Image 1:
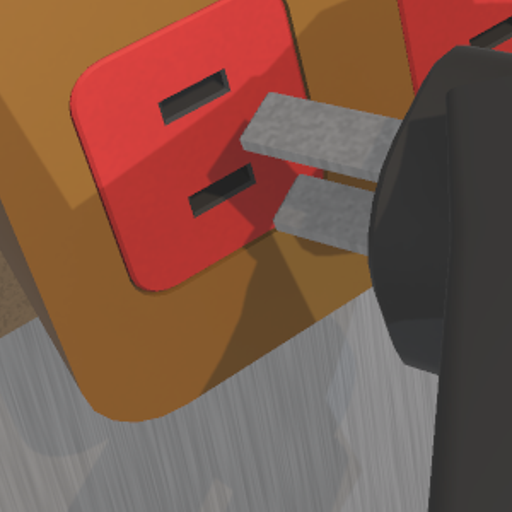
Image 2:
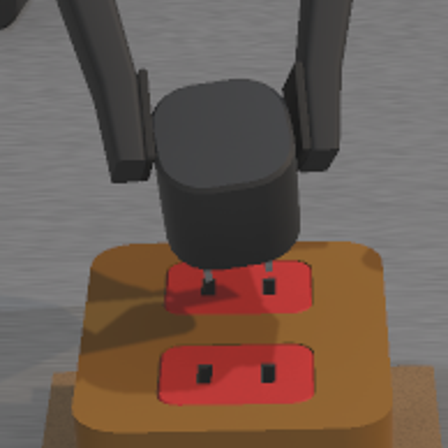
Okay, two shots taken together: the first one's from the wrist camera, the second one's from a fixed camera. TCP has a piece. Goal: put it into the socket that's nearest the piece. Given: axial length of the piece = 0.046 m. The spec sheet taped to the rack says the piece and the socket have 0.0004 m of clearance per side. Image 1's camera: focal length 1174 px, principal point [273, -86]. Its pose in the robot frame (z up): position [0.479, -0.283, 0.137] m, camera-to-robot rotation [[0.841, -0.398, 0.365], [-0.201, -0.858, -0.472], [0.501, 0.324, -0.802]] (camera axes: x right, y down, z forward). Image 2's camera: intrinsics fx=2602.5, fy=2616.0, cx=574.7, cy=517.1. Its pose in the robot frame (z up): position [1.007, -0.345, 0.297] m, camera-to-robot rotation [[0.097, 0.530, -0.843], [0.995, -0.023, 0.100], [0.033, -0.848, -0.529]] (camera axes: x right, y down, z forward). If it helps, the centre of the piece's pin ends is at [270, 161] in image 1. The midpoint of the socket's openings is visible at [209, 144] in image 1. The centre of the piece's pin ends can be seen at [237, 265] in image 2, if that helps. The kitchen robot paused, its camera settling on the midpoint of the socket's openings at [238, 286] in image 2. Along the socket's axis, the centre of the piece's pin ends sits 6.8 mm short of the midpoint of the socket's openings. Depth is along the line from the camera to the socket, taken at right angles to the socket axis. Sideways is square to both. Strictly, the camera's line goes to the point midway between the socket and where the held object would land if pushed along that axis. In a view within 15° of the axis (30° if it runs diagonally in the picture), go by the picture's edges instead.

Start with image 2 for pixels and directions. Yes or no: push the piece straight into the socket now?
No. Tilt the piece's back end 2 degrees right and 30 degrees to the far side, pivoting on its leading end. Twist it 8 degrees clockwise, as seen from its back end. Shift the piece 0.003 m to the far side. Then slide it straight in.
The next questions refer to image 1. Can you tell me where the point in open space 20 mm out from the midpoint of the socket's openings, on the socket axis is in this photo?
[310, 250]
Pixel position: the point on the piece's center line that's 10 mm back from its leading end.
[358, 183]
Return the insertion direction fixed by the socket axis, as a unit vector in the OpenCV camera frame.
[-0.50, -0.32, 0.80]
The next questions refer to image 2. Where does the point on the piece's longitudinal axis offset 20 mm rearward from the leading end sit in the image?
[230, 209]
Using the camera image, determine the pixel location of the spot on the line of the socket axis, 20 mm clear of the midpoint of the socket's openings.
[235, 200]
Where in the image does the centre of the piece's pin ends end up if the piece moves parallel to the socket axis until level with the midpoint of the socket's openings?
[238, 294]
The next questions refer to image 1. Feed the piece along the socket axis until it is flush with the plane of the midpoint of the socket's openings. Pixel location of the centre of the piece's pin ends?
[237, 129]
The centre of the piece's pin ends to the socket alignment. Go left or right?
left
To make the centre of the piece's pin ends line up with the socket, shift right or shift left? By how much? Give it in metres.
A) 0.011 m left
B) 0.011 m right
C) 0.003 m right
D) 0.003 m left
D
